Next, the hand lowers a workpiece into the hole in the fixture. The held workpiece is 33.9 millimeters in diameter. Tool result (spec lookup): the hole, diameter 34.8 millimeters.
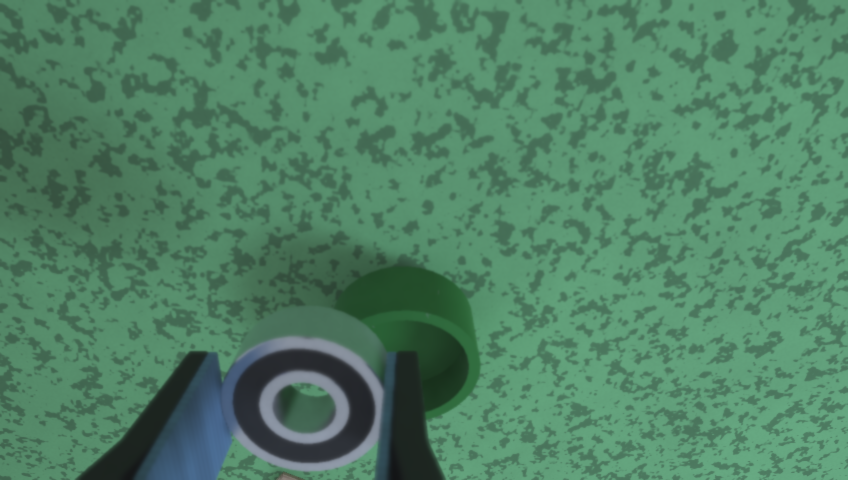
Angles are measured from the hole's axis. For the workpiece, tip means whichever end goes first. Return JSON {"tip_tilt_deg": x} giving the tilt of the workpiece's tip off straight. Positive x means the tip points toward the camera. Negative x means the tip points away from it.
{"tip_tilt_deg": -9}

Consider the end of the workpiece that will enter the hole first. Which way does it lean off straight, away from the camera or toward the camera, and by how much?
Away from the camera, 9°

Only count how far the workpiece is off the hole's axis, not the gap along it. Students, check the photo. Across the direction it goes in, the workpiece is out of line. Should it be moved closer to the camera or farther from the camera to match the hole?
Farther

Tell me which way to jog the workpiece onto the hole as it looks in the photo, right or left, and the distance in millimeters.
Right, 21 millimeters

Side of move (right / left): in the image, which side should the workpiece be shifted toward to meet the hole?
Right

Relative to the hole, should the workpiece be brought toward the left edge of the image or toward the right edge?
It should be brought toward the right edge.

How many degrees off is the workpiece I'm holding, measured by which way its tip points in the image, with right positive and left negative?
3°

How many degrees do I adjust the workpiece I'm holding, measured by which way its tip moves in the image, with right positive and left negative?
-3°

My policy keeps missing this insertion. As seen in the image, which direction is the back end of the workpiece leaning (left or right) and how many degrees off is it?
Left, 3 degrees
